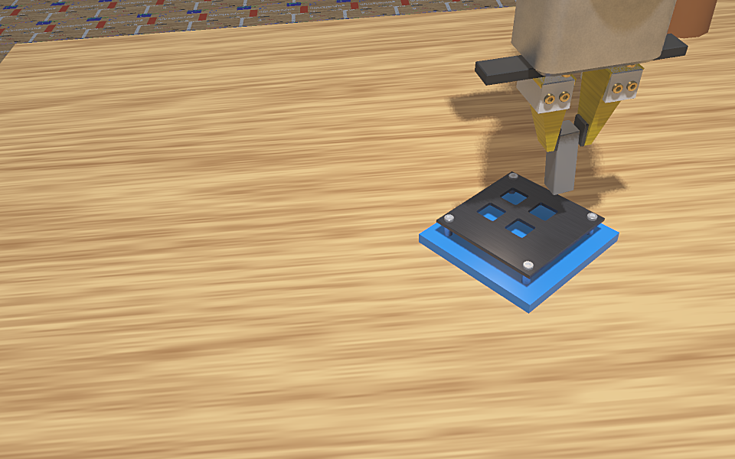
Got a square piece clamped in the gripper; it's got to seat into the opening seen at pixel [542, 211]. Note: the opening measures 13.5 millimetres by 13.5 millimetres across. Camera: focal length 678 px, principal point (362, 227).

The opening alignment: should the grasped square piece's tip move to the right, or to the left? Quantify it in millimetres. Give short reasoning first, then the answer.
Tip at (558, 186), opening at (542, 211)
Gap along the axis ≈ 22.6 mm
Pushed straight in, it lands at (553, 216)
Its miss has a component of 11.5 px to the right
Scale that way ≈ 1.69 px/mm
Offset = 11.5 / 1.69 = 6.8 mm
=> Left, 6.8 mm

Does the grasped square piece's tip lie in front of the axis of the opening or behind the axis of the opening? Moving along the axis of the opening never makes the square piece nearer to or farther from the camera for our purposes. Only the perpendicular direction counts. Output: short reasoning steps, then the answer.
Tip at (558, 186), opening at (542, 211)
Gap along the axis ≈ 22.6 mm
Pushed straight in, it lands at (553, 216)
Its miss has a component of 3.8 px toward the viewer
Scale that way ≈ 1.0 px/mm
Offset = 3.8 / 1.0 = 3.8 mm
=> In front

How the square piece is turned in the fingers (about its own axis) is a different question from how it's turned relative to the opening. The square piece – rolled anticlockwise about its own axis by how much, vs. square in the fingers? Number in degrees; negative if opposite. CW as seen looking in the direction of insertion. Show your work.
Across its tip, its midline runs from (548, 189) to (569, 184)
Square in the fingers, that would run from (548, 189) to (569, 184)
So it's rolled about 0°
=> 0

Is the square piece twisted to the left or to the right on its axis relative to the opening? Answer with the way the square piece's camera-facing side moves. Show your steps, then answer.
Across its tip, its midline runs from (548, 189) to (569, 184)
Matched to the opening, that would run from (551, 192) to (565, 181)
So it's rolled about 28° to the left
=> Left

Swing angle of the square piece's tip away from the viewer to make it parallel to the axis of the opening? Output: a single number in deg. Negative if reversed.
-2

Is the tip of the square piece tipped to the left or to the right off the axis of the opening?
Right
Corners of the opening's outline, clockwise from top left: (527, 211), (540, 201), (558, 211), (545, 221)
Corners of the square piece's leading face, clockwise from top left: (543, 183), (563, 178), (574, 190), (553, 195)
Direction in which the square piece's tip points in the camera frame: [0.12, 0.76, 0.64]
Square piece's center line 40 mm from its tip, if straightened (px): (568, 128)
